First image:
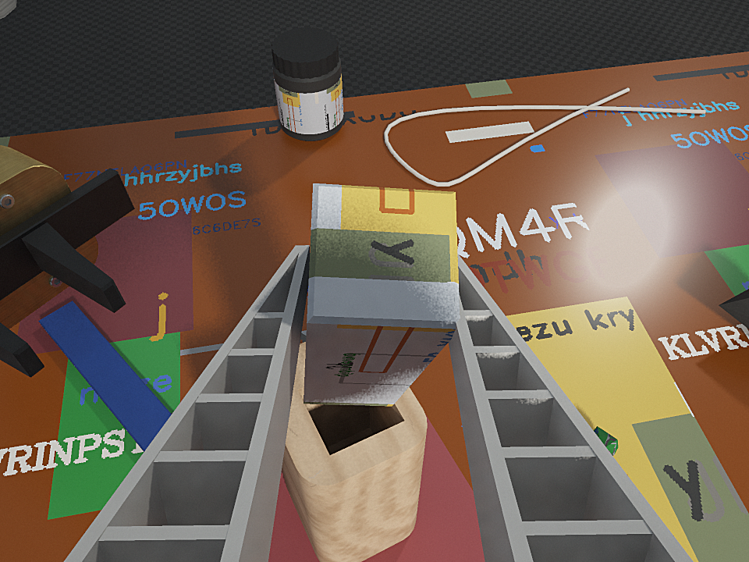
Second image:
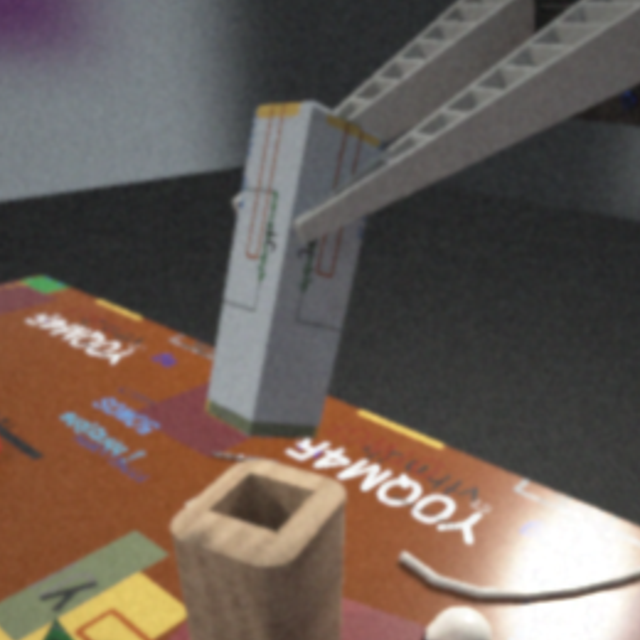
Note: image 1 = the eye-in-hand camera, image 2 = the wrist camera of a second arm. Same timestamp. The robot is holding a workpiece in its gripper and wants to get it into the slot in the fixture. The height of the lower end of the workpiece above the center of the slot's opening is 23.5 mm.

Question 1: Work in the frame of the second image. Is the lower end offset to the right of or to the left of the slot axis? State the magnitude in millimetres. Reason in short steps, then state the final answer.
Lower end at (260, 427), slot at (262, 500)
Gap along the axis ≈ 23.5 mm
Pushed straight in, it lands at (264, 498)
Its miss has a component of 2.3 px to the right
Scale that way ≈ 3.46 px/mm
Offset = 2.3 / 3.46 = 0.7 mm
Answer: Right, 0.7 mm

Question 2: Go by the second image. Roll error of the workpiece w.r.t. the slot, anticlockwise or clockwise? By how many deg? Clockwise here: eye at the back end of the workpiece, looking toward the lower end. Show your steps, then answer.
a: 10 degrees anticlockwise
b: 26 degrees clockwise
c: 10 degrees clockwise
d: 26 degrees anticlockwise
Across its lower end, its midline runs from (228, 425) to (290, 429)
Matched to the slot, that would run from (241, 430) to (278, 424)
So it's rolled about 26° clockwise
Answer: b

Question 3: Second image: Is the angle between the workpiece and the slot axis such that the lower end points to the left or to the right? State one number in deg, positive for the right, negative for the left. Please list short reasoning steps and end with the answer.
Lower end at (260, 427)
50 mm back along its center line: (298, 231)
If it were straight, that would be at (248, 230)
The difference has a component of 52.4 px to the right
At about 4.26 px/mm, that's 52.4 / 4.26 = 12.3 mm
Its back end leans asin(12.3 / 50) = 14° that way, so its lower end points to the left
Answer: -14

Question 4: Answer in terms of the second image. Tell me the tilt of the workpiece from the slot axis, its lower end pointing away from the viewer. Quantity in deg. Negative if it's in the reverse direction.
-17

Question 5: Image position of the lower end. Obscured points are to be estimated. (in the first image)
(348, 362)

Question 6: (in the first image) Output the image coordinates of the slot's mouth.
(350, 404)

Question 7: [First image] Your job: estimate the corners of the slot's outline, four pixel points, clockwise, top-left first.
(297, 389), (368, 359), (404, 420), (329, 455)

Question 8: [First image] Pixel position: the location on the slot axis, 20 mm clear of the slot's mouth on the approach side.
(347, 366)

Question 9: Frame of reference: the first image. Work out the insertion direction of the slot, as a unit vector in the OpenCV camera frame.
[0.00, 0.64, 0.77]

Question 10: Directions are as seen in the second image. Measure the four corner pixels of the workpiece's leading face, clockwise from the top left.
(209, 414), (269, 419), (311, 440), (249, 437)

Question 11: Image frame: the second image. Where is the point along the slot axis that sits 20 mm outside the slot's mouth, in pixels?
(258, 440)

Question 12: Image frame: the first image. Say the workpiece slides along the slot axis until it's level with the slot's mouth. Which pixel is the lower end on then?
(351, 408)

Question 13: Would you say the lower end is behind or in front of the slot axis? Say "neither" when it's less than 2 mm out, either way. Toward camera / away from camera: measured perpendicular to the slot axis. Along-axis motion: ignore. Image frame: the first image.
neither

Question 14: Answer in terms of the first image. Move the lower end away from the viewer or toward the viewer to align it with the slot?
Away
